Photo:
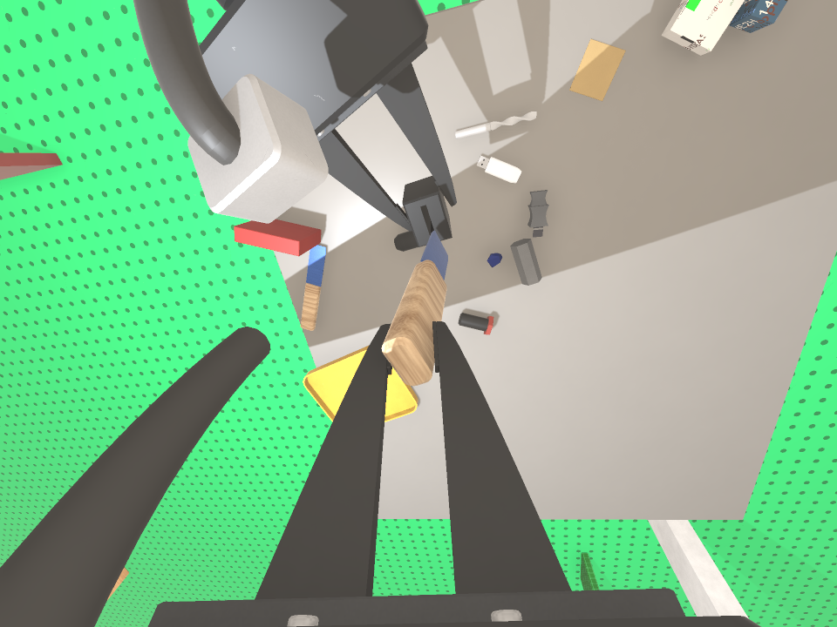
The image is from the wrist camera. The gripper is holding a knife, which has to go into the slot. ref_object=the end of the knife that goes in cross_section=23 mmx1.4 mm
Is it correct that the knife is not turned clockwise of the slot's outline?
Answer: Yes
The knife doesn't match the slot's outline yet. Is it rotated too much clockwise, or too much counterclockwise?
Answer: It's rotated too much counterclockwise.
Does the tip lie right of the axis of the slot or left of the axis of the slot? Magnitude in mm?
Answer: 8.2 mm right
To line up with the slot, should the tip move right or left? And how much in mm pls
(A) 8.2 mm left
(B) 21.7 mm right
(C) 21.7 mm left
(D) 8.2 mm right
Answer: A
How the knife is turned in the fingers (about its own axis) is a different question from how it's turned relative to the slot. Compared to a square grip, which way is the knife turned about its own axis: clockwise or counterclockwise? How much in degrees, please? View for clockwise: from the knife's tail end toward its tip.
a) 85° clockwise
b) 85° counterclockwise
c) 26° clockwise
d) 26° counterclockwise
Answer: d
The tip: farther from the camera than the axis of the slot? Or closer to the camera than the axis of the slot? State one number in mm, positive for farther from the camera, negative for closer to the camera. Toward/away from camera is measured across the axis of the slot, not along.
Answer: 14.0
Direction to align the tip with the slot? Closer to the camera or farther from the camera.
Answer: closer
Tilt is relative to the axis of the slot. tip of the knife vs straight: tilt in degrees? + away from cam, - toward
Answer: +9°
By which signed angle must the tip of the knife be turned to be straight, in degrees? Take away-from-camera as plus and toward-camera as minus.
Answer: -9°
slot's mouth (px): (428, 222)
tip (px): (441, 242)
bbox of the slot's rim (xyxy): [420, 204, 436, 239]
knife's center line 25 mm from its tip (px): (437, 254)
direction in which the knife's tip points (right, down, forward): [0.15, -0.49, 0.86]
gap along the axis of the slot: 4.7 mm
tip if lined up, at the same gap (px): (428, 225)
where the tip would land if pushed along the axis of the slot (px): (440, 239)
